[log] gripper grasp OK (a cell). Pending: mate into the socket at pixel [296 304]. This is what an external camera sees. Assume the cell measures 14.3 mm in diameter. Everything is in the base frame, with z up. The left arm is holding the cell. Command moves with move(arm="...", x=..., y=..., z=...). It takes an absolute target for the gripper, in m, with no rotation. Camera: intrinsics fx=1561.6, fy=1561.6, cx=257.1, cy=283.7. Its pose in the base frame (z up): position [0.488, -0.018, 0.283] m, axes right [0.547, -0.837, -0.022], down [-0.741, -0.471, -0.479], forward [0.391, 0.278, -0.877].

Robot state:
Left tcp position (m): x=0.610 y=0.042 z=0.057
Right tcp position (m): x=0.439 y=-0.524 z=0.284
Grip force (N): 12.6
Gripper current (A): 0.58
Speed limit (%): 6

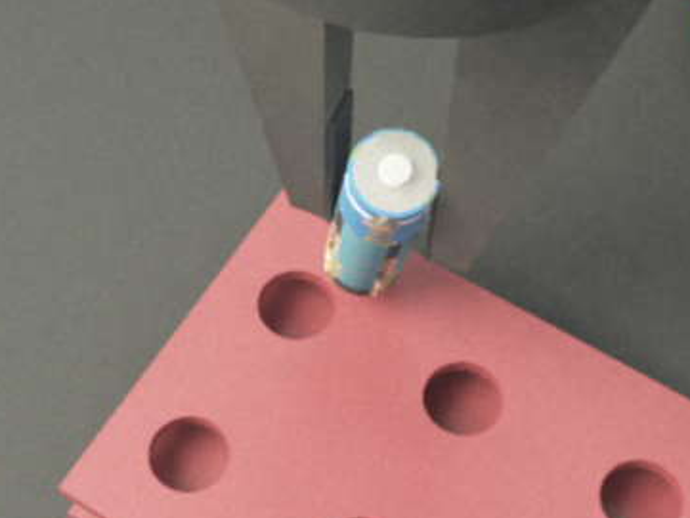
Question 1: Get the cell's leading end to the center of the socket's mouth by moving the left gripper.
move(arm="left", x=0.599, y=0.049, z=0.049)
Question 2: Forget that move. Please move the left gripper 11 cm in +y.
move(arm="left", x=0.610, y=0.152, z=0.057)
